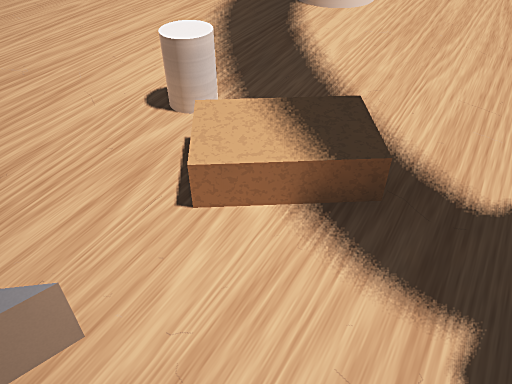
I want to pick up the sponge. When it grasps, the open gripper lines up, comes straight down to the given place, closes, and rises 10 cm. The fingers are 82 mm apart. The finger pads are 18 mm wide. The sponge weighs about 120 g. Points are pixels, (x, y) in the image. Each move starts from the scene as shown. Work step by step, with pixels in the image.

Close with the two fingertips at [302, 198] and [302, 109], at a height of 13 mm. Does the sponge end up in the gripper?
Way in: clear.
The fingers overlap it by 14 mm from their tips.
Width at the pads: 63 mm
Once gripped, the pads press on it about 5° from head-on.
Weight: about 120 g
Center of mass: [282, 147], 11 mm horizontally from the middle of where it's gripped
The pads can hold that.
Answer: Yes.

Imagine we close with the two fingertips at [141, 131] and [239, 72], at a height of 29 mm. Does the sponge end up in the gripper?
Way in: clear.
Between the pads: nothing. They close 2 mm short of it.
Answer: No.
